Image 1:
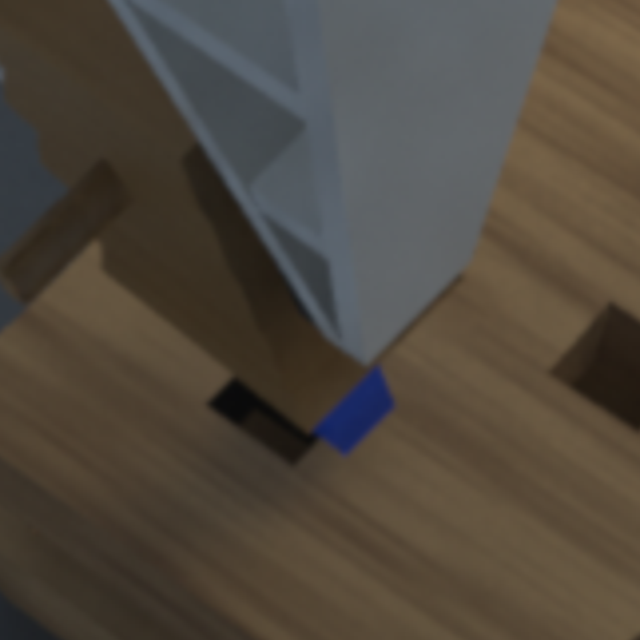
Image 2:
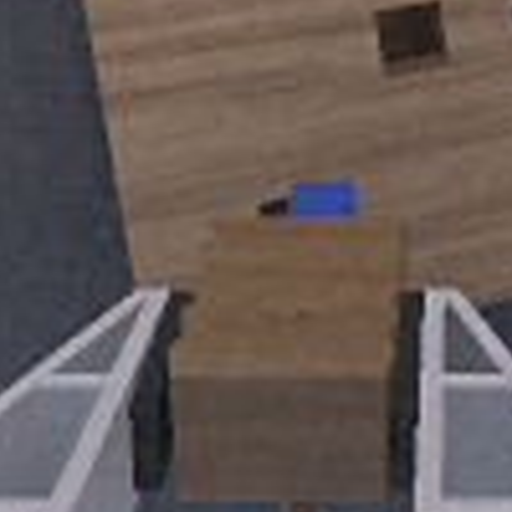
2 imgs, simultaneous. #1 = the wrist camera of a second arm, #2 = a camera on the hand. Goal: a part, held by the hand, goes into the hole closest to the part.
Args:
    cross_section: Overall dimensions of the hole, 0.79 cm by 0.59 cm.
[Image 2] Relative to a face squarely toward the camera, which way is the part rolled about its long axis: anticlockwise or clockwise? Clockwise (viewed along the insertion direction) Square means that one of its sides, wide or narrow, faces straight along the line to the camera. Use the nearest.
Anticlockwise
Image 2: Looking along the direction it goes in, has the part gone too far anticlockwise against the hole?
No
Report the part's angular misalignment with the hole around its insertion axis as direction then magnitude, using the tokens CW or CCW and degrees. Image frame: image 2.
CW 8.3
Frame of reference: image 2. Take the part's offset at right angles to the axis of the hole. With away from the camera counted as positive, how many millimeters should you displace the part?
1.6 mm
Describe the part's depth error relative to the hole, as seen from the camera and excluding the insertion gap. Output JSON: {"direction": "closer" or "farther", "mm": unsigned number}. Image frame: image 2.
{"direction": "closer", "mm": 1.6}
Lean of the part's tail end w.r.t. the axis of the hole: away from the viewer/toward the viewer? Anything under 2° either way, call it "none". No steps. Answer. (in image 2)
Away
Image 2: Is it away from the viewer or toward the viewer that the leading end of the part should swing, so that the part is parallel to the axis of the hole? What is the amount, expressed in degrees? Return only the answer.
9.3° away
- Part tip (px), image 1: (337, 407)
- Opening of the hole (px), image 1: (275, 407)
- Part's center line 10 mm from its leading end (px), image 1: (301, 327)
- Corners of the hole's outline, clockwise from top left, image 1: (257, 349), (346, 410), (294, 466), (204, 405)
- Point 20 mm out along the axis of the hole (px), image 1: (285, 230)
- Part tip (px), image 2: (325, 199)
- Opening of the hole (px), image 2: (295, 221)
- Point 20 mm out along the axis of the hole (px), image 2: (310, 279)
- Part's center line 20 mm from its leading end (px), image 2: (307, 297)
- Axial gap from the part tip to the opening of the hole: 1.3 mm
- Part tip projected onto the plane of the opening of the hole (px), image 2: (324, 196)
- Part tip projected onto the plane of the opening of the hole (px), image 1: (336, 417)
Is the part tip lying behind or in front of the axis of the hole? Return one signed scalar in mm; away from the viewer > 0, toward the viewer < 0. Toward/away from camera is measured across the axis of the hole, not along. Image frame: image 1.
-0.4
